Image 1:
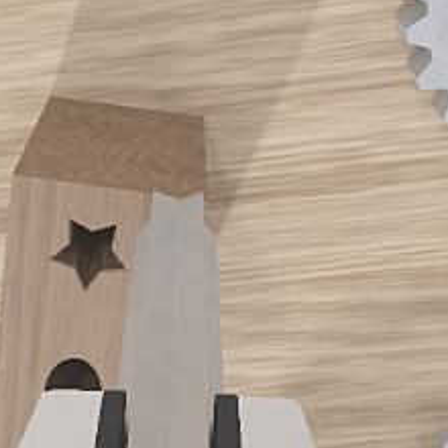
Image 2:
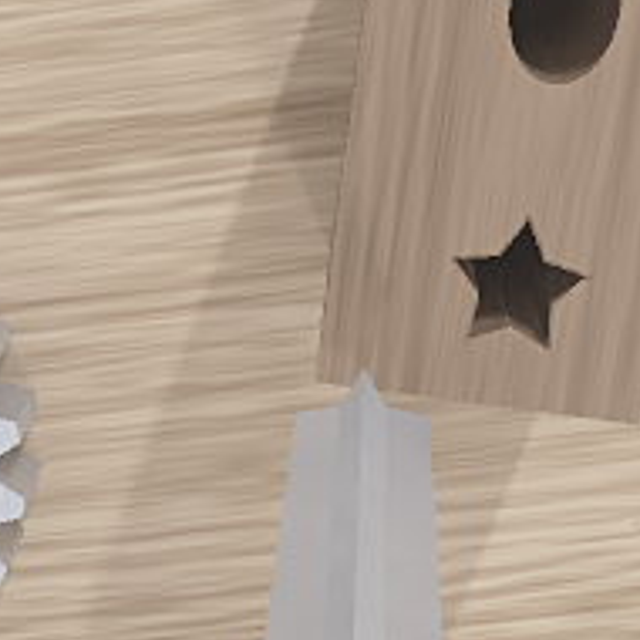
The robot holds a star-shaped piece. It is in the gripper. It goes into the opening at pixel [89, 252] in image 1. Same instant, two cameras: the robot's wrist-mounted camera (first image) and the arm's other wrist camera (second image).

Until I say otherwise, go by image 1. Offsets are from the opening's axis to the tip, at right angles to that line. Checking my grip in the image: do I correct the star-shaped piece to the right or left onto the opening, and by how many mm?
Left, 12 mm
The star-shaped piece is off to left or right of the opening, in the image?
Right
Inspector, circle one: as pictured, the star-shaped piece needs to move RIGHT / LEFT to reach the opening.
Left
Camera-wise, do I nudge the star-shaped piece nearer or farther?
farther
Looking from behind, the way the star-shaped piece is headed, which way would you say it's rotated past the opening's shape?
Counterclockwise.
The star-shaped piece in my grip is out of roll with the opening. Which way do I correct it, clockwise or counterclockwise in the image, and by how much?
Clockwise, by 6°.
